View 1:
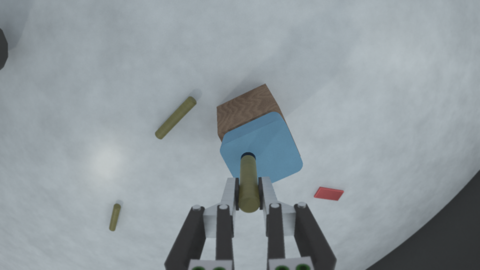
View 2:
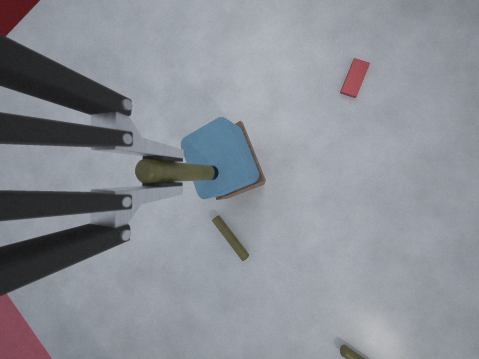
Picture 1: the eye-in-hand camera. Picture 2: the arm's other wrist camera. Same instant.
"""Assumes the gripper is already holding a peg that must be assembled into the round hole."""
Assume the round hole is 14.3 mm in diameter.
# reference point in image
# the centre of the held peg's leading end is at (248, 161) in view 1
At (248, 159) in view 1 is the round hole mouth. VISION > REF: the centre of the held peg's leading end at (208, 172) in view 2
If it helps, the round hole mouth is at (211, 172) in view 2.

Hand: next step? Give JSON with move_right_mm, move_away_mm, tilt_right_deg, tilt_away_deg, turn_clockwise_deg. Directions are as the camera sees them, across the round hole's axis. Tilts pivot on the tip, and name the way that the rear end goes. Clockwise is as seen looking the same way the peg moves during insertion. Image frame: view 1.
{"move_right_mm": 0.1, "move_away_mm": 0.0, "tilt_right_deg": 0, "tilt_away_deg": 0, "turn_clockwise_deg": 0}
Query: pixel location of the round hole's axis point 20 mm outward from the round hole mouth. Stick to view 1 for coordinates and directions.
(248, 167)
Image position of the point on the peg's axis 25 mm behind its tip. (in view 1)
(248, 173)
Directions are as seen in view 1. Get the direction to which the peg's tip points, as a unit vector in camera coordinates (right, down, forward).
[0.02, -0.28, 0.96]
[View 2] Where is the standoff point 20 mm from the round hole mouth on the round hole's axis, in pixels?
(200, 172)
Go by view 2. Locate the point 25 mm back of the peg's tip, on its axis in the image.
(192, 172)
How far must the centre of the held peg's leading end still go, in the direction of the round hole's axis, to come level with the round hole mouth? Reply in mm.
6 mm
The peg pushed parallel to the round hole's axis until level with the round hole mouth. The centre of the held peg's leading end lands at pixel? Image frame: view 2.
(211, 172)
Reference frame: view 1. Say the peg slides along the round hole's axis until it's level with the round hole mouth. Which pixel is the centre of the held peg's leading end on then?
(248, 159)
